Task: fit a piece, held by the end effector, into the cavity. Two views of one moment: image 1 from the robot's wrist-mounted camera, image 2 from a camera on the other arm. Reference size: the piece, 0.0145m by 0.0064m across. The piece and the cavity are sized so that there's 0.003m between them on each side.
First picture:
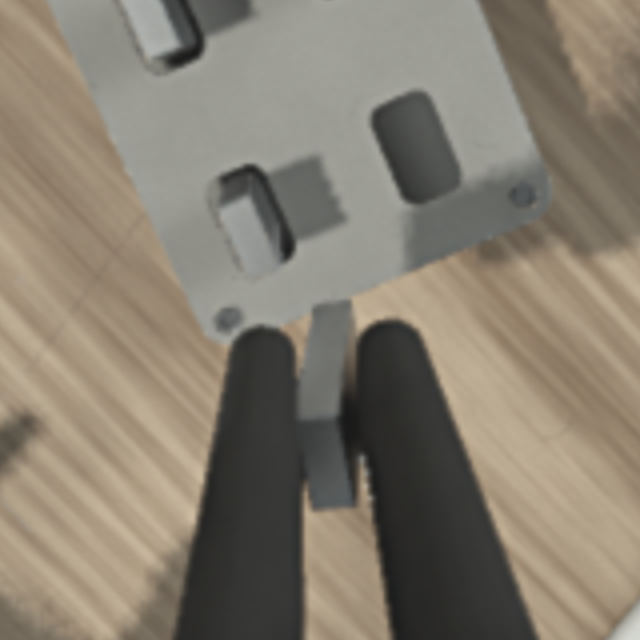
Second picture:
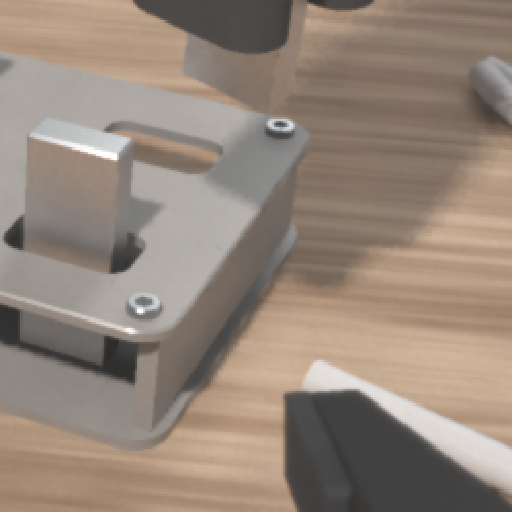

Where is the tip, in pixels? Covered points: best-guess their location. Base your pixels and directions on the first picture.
[340, 340]
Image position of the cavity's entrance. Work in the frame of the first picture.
[416, 148]
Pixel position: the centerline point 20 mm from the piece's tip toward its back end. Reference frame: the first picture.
[332, 400]
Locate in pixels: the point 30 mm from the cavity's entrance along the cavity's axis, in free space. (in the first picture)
[443, 170]
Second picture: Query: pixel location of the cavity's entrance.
[158, 146]
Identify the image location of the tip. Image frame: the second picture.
[236, 86]
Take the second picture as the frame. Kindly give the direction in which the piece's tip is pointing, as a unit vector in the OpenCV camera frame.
[-0.04, 0.72, 0.69]
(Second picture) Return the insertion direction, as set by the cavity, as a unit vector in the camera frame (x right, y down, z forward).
[-0.03, 0.83, 0.55]
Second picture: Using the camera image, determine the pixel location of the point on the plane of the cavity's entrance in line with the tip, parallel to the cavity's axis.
[218, 250]
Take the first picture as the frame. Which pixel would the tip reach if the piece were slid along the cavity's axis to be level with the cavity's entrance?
[331, 297]
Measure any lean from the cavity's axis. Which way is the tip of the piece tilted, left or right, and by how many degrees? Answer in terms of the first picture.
Right, 6 degrees
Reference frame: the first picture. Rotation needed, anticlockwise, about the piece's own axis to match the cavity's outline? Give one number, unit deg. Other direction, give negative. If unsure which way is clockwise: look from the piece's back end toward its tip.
13
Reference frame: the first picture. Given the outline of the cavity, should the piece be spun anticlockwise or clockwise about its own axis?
anticlockwise
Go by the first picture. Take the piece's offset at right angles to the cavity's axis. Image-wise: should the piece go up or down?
Up
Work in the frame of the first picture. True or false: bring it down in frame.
False
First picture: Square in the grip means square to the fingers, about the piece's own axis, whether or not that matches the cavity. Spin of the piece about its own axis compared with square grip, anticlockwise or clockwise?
anticlockwise
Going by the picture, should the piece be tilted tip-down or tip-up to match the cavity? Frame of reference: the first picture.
tip-down
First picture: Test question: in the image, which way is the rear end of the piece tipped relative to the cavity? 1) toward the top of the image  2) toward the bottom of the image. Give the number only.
2
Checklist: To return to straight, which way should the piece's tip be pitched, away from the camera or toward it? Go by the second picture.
The tip should be pitched 10° toward the camera.
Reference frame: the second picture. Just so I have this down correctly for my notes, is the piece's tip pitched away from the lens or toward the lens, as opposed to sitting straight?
Away
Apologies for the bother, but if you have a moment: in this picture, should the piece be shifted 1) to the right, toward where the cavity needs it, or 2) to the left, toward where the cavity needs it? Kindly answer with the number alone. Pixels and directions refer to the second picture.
2
